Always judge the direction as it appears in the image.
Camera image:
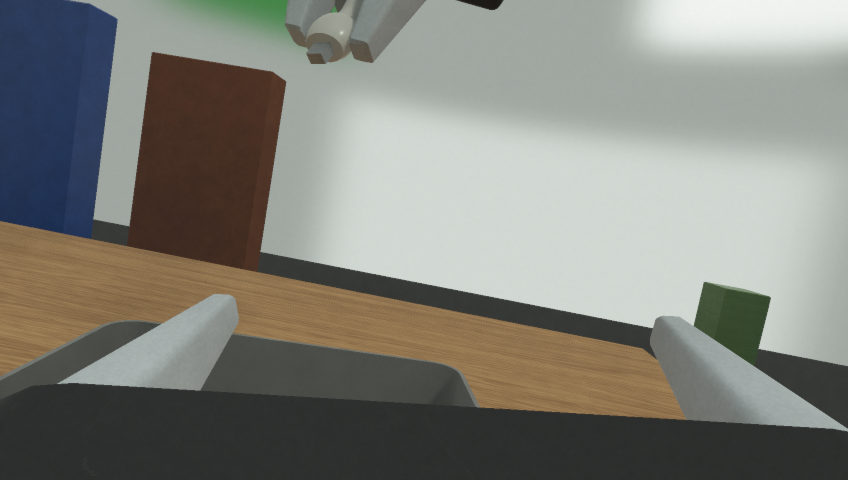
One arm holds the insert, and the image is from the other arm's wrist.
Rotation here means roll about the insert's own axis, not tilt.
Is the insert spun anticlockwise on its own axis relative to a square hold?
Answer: Yes
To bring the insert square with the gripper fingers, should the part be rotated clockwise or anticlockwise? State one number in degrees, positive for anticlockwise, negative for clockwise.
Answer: -16
